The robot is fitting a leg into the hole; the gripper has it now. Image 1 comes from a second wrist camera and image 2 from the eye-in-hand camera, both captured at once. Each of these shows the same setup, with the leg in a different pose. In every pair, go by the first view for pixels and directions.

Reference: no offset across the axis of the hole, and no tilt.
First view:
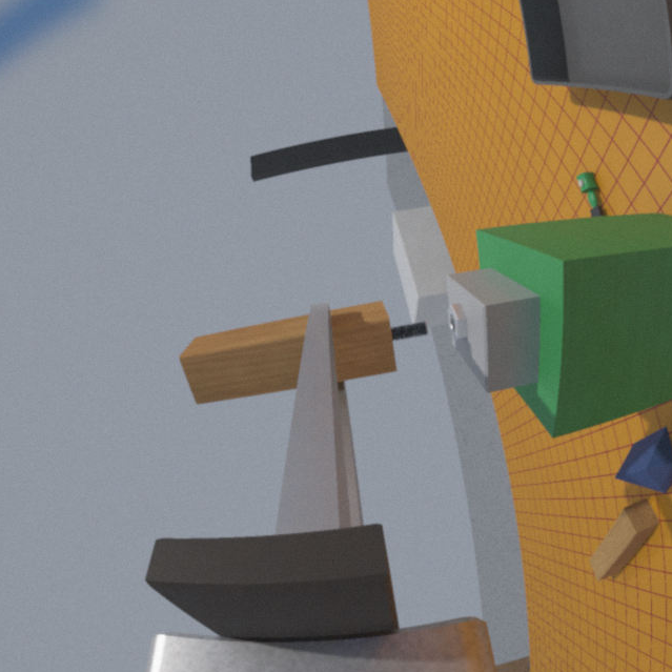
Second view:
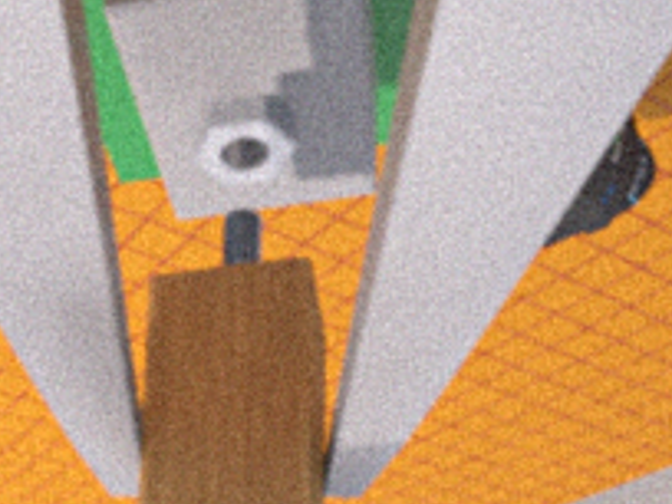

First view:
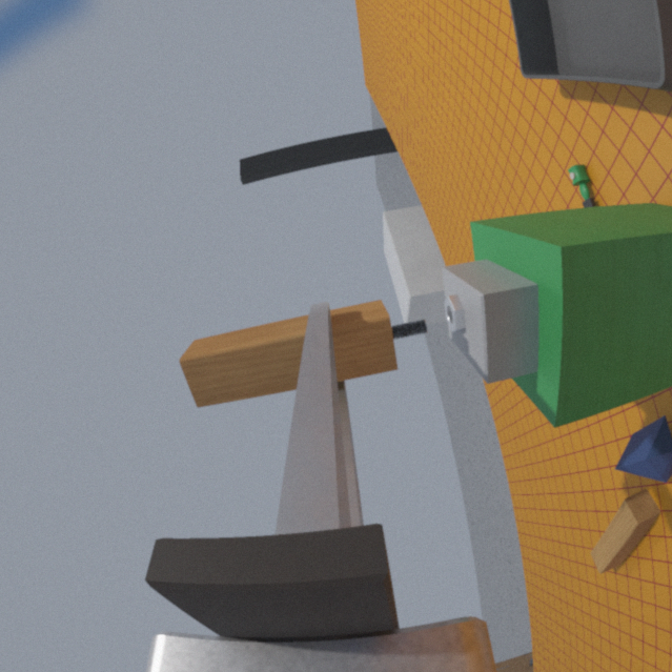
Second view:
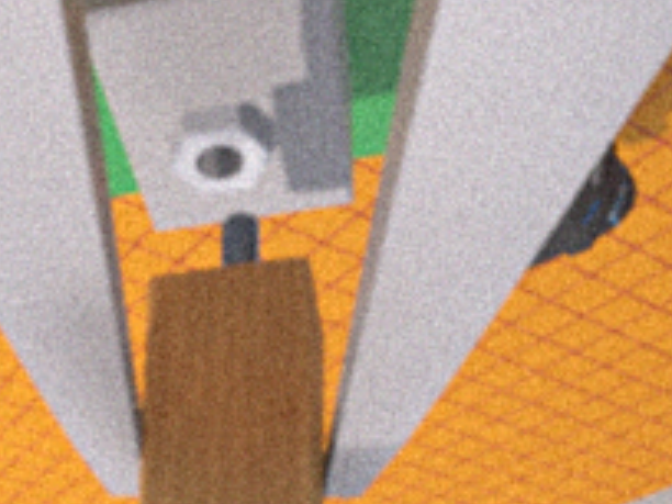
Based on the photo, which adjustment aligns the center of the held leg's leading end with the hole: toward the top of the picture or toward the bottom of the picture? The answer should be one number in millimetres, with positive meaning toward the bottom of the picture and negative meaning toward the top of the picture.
-2
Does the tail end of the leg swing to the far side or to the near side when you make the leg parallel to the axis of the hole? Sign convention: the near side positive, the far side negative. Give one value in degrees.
0.0
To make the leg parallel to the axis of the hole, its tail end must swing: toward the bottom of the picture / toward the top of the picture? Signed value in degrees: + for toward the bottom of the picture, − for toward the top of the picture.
0.0
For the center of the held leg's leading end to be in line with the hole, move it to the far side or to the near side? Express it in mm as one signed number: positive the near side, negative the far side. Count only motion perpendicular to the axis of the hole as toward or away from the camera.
2
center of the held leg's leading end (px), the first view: [425, 326]
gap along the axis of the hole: 10 mm

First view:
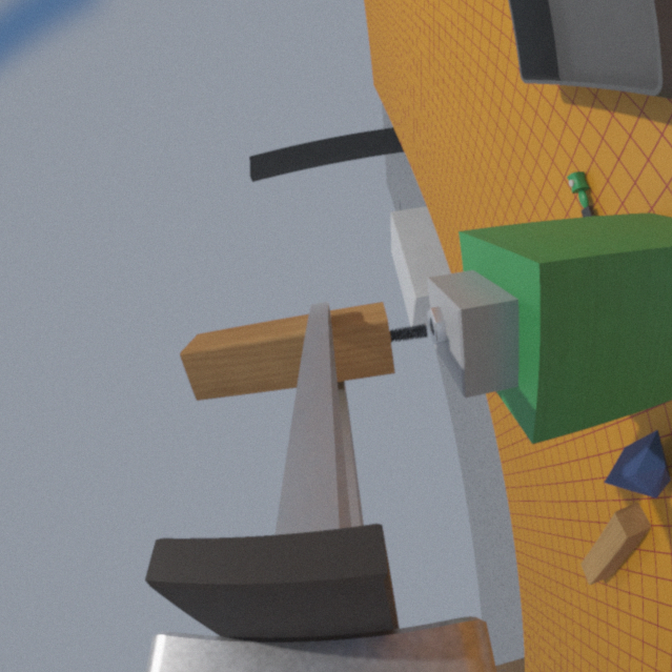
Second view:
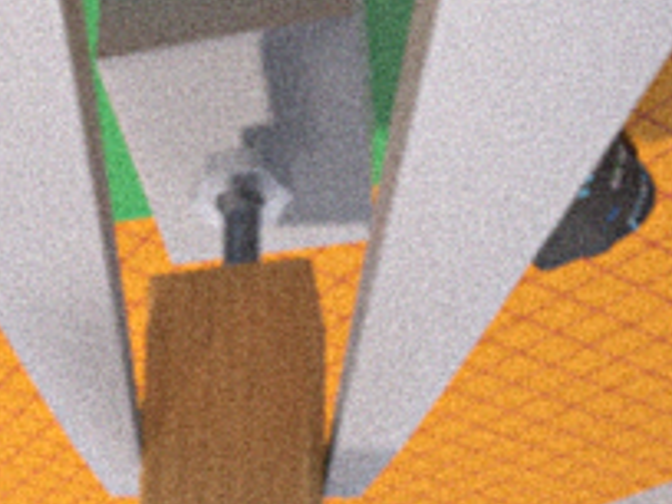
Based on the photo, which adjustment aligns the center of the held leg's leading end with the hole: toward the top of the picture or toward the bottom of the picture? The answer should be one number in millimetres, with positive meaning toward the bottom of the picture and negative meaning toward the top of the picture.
-1
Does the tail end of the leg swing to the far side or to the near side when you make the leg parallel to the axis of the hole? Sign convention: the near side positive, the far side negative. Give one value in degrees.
2.2
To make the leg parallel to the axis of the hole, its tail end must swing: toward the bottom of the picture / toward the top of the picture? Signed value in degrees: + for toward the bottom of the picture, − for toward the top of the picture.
1.4
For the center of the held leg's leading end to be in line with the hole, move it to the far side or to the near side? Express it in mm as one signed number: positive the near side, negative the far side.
-1
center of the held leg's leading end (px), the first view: [426, 330]
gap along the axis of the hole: 2 mm

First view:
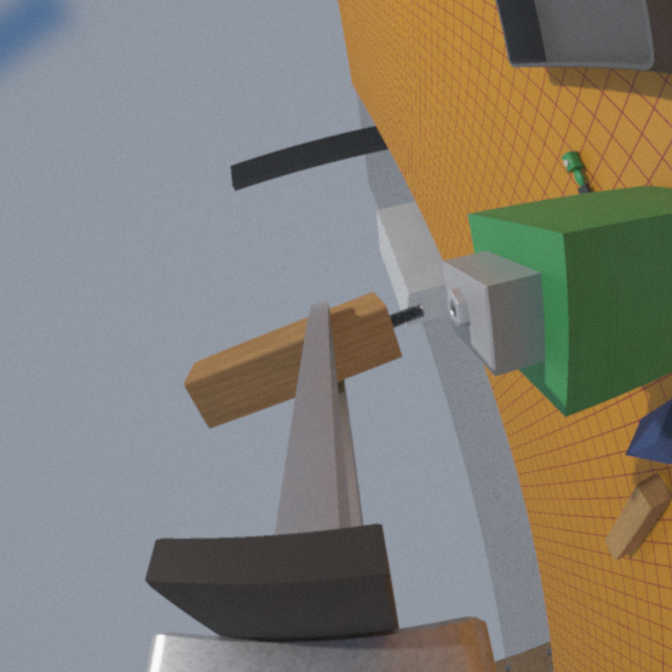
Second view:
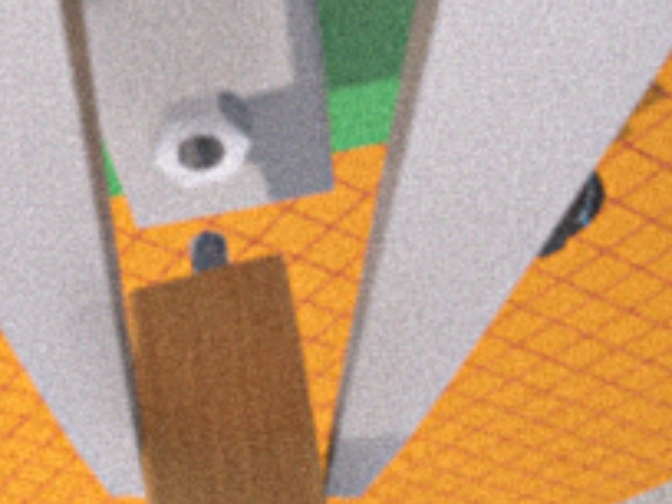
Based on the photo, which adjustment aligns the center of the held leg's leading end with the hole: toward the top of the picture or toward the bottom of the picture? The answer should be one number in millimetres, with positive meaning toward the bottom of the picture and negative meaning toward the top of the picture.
3
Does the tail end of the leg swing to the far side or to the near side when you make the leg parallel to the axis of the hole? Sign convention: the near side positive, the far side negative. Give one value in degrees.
-1.9
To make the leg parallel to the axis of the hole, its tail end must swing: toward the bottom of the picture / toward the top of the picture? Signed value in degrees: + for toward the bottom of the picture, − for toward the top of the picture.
-6.4
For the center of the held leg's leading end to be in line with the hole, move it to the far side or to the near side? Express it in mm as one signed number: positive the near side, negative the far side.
6
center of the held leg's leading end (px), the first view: [421, 309]
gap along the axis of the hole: 11 mm
